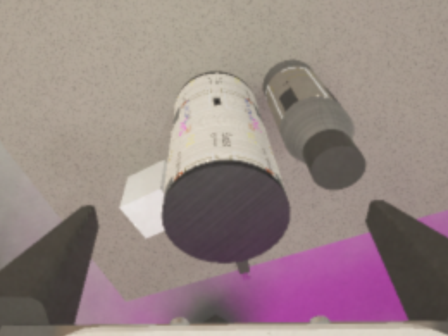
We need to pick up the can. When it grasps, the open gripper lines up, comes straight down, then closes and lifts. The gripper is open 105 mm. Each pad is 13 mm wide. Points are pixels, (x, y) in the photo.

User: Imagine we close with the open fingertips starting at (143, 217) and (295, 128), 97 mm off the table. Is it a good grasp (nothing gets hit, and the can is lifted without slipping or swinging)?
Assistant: Yes
